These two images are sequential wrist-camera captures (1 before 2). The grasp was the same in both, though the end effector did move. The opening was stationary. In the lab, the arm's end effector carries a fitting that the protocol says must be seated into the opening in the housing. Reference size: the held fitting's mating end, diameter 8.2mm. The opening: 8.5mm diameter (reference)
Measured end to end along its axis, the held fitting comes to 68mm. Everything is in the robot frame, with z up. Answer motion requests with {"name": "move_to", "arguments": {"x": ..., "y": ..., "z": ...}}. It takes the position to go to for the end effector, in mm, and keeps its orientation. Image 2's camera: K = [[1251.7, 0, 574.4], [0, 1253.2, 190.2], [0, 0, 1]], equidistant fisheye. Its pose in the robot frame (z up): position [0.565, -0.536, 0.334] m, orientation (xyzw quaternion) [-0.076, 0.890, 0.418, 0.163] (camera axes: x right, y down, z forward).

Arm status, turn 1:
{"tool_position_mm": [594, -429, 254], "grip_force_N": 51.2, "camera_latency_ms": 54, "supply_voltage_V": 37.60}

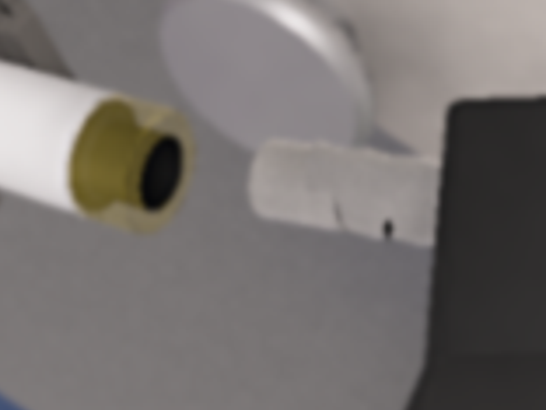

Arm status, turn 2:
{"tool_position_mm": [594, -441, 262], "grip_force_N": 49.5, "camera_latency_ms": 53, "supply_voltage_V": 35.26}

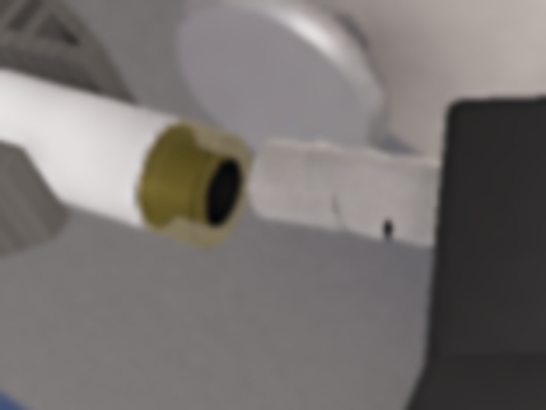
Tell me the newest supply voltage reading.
35.26 V
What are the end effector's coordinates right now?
[594, -441, 262]
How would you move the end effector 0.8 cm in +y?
{"name": "move_to", "arguments": {"x": 594, "y": -433, "z": 262}}
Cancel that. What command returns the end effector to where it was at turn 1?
{"name": "move_to", "arguments": {"x": 594, "y": -429, "z": 254}}
